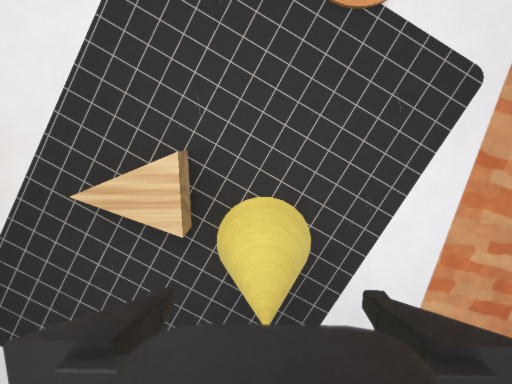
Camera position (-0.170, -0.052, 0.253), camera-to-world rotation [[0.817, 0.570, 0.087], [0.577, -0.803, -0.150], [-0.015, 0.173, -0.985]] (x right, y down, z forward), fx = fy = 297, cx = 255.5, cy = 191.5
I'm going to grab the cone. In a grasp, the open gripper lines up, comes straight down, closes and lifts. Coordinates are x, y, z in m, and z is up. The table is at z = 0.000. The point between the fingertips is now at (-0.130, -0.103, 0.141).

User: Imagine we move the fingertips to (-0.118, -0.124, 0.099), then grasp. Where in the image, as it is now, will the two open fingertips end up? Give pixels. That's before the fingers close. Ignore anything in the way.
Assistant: (193, 298) and (329, 300)

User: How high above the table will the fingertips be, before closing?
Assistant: 0.099 m

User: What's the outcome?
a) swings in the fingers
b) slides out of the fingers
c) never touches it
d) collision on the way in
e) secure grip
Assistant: e

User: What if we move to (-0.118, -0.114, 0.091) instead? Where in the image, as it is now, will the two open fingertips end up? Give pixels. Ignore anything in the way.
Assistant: (205, 278) and (337, 280)

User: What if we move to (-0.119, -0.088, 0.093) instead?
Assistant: (229, 244) and (365, 245)

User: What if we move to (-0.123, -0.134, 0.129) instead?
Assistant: (159, 341) and (324, 344)
